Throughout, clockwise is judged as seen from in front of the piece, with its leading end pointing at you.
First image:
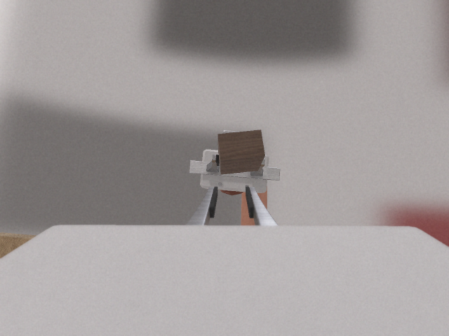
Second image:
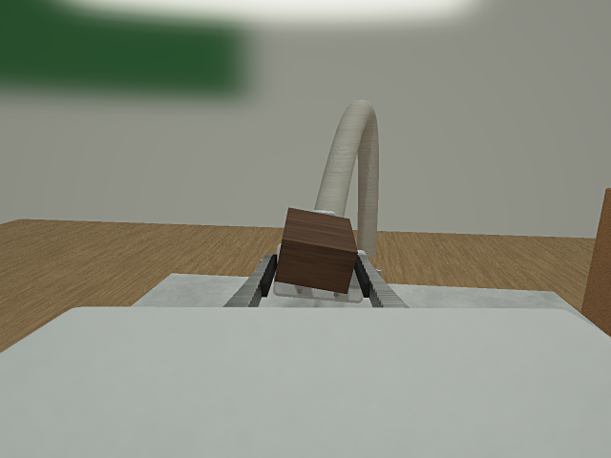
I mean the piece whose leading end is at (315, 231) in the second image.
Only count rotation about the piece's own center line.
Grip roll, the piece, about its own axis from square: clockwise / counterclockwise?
counterclockwise
